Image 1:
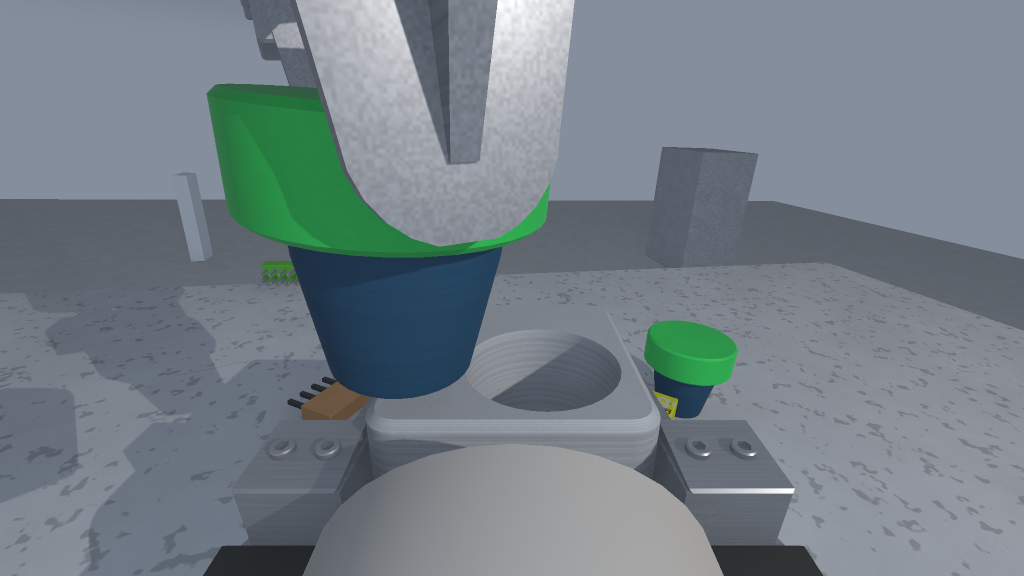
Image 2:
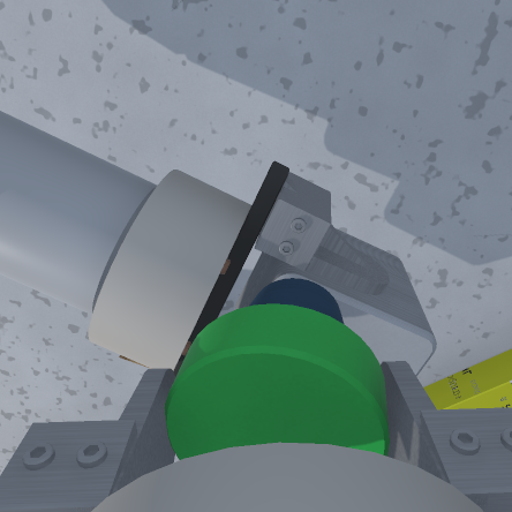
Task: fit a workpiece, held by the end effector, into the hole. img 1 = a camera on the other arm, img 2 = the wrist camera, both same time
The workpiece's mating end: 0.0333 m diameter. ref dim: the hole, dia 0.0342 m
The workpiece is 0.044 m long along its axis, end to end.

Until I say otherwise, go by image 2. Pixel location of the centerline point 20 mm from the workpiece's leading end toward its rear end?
[287, 363]
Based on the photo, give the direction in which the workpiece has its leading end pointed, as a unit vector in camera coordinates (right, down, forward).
[0.13, -0.45, 0.88]
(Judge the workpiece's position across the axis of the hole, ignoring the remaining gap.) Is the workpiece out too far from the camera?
No
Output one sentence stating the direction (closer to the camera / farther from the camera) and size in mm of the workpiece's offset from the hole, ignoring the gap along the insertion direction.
The workpiece is 30 mm closer to the camera.
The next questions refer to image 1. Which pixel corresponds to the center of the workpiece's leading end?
[403, 354]
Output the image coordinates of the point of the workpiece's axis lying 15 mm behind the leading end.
[401, 280]
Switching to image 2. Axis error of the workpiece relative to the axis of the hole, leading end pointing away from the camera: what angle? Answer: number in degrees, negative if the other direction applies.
-3
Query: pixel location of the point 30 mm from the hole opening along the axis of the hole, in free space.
[293, 453]
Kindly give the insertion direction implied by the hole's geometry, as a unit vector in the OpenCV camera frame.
[0.03, -0.41, 0.91]
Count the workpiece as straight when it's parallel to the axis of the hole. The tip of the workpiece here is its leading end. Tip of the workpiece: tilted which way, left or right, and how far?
6° to the right
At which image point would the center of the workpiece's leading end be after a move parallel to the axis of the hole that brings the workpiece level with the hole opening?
[296, 300]
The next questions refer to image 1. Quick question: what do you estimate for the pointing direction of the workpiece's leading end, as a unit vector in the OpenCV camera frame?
[-0.09, 0.91, 0.40]
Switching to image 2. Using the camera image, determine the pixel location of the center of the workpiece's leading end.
[295, 317]
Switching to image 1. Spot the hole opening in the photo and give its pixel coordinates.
[541, 363]
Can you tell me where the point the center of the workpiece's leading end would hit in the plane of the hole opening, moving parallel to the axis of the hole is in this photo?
[407, 397]
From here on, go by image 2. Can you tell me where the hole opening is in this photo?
[294, 380]
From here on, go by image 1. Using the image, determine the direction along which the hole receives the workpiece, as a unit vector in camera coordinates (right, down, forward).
[0.00, 0.94, 0.34]
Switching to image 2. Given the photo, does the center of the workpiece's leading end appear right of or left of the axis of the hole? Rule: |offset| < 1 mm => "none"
none
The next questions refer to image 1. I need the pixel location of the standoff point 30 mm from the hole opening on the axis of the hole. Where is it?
[545, 230]
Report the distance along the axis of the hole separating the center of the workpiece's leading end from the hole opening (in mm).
9
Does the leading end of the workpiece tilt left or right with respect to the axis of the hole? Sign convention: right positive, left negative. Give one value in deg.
-5
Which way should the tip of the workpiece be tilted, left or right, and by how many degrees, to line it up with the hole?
Right, 5 degrees
